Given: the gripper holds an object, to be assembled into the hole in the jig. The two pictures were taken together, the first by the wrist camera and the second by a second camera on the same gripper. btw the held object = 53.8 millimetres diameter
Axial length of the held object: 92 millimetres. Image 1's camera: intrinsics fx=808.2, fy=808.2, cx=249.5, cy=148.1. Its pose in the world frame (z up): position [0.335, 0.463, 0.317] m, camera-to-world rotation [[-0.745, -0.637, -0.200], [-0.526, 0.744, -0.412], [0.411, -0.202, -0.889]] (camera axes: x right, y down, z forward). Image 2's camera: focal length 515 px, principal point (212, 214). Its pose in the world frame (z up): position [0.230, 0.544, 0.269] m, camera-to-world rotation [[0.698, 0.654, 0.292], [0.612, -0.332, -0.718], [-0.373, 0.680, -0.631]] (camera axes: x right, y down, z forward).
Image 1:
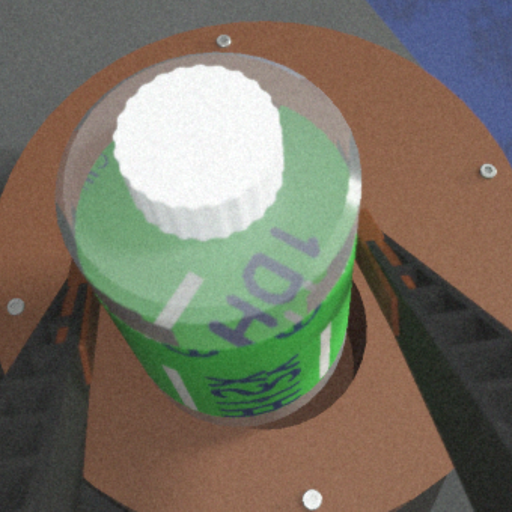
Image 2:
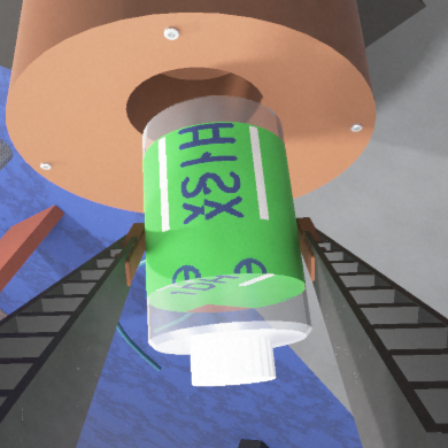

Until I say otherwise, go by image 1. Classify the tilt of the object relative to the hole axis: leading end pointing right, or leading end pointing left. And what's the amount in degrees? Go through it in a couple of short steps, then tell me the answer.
Leading end at (241, 320)
50 mm back along its center line: (222, 240)
If it were straight, that would be at (235, 245)
The difference has a component of 12.6 px left
At about 4.9 px/mm, that's 12.6 / 4.9 = 2.6 mm
Its tail end leans asin(2.6 / 50) = 3° that way, so its leading end points right
=> Right, 3 degrees
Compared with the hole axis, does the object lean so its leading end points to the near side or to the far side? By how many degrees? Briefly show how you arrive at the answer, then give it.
Leading end at (241, 320)
50 mm back along its center line: (222, 240)
If it were straight, that would be at (235, 245)
The difference has a component of 5.0 px to the far side
At about 4.54 px/mm, that's 5.0 / 4.54 = 1.1 mm
Its tail end leans asin(1.1 / 50) = 1° that way, so its leading end points to the near side
=> Near side, 1 degree
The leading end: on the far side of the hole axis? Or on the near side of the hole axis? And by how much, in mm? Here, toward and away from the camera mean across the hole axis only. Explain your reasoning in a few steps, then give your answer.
Image 1: leading end at (241, 320), hole at (264, 323)
Image 2: leading end at (212, 133), hole at (196, 113)
Let g be the gap along the axis, d the offset away from image 1's camera, and s the offset to the right in image 1
s ≈ -6.0 mm
In image 1 it looks 0.7 mm out along the axis: 0.3 g + 0.95 d + 0.04 s = 0.7
In image 2 it looks 7.7 mm out along the axis: 0.82 g + 0.57 d - 0.03 s = 7.7
Solving: g = 10.9 mm, d = -2.4 mm
=> Near side, 2.4 mm
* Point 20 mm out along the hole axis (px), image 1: (264, 299)
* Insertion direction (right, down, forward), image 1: [0.02, 0.49, 0.87]
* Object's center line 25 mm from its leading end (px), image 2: (217, 191)
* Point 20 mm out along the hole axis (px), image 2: (197, 156)
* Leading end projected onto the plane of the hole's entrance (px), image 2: (211, 109)
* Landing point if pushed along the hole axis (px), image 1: (242, 333)
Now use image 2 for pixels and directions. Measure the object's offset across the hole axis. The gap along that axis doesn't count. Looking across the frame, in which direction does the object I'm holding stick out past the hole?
To the right.
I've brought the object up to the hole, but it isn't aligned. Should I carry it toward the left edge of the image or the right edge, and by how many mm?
The left edge, 6.1 mm
